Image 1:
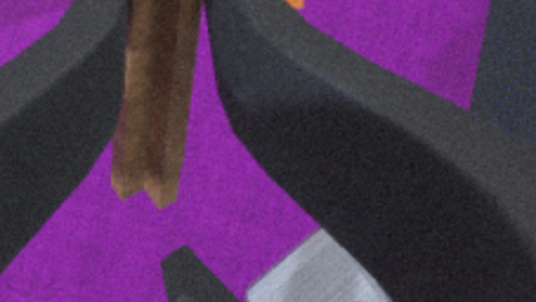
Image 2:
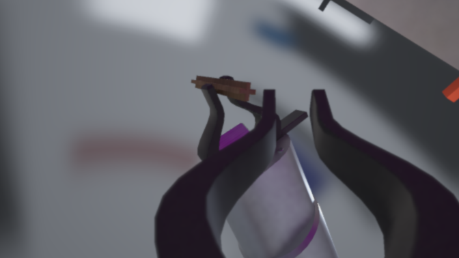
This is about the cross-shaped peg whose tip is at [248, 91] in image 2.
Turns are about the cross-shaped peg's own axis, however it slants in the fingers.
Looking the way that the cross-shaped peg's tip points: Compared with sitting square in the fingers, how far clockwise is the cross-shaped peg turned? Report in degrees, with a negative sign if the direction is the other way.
-31
